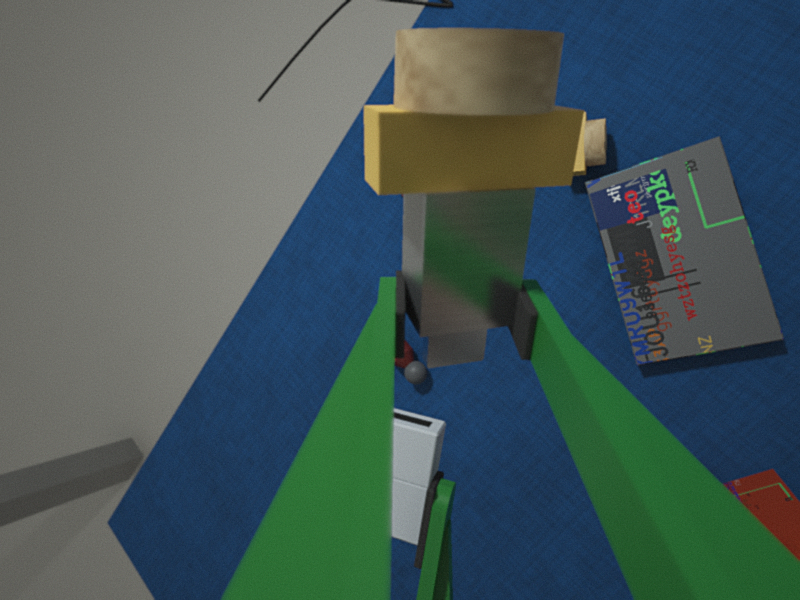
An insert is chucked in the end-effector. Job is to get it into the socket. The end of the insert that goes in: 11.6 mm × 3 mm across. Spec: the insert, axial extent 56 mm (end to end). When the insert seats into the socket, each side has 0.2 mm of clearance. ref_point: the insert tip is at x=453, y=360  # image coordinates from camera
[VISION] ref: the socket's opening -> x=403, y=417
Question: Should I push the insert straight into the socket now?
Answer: No. Swing the insert's back end 5.1° right and 20.6° away from the camera, pivoting on its leading end. Turn it 34.2° clockwise, as seen from its back end. Move the insert 8.0 mm left and 3.9 mm away from the camera. Then push it straight in.
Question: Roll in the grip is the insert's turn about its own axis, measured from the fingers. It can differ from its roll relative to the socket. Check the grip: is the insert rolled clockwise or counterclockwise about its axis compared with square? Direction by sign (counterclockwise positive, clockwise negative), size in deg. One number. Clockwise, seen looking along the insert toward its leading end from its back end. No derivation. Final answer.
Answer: 15.0
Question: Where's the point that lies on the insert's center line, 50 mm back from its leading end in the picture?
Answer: x=475, y=77
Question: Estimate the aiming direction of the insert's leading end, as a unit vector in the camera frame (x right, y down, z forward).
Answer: [-0.02, 0.89, 0.45]
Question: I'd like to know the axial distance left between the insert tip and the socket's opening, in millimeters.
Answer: 14.6 mm
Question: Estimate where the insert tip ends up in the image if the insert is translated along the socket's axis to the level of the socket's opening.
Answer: x=440, y=431
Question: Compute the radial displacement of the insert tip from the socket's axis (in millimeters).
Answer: 8.9 mm
